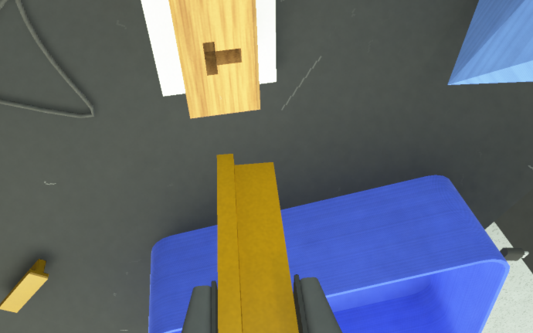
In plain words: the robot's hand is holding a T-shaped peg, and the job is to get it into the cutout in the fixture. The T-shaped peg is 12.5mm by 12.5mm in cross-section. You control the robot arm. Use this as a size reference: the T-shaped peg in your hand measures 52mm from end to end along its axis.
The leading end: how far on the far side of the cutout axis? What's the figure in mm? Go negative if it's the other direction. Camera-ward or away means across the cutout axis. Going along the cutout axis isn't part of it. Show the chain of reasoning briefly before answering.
Leading end at [246, 169], cutout at [223, 57]
Gap along the axis ≈ 60.5 mm
Pushed straight in, it lands at [221, 46]
Its miss has a component of 11.5 px closer to the camera
Scale that way ≈ 2.6 px/mm
Offset = 11.5 / 2.6 = 4.4 mm
=> -4.4
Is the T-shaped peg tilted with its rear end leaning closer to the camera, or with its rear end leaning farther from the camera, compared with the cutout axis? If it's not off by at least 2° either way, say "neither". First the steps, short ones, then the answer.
If it were straight, the T-shaped peg would be seen about 45° from end-on
It's seen about 46° from end-on
Its rear end leans 46 - 45 = 1° farther from the camera, so its leading end points closer to the camera
=> neither
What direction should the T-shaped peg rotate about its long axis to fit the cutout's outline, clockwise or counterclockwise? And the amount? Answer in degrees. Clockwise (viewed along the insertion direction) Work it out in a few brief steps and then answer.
Across its leading end, its midline runs from [223, 171] to [269, 167]
Matched to the cutout, that would run from [223, 171] to [269, 167]
So it's rolled about 0°
=> 0°
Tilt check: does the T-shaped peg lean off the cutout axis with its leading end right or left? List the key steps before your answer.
Leading end at [246, 169]
30 mm back along its center line: [255, 288]
If it were straight, that would be at [269, 285]
The difference has a component of 13.9 px left
At about 5.54 px/mm, that's 13.9 / 5.54 = 2.5 mm
Its rear end leans asin(2.5 / 30) = 5° that way, so its leading end points right
=> right
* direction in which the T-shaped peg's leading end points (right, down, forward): [-0.05, -0.67, 0.74]
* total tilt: 5°
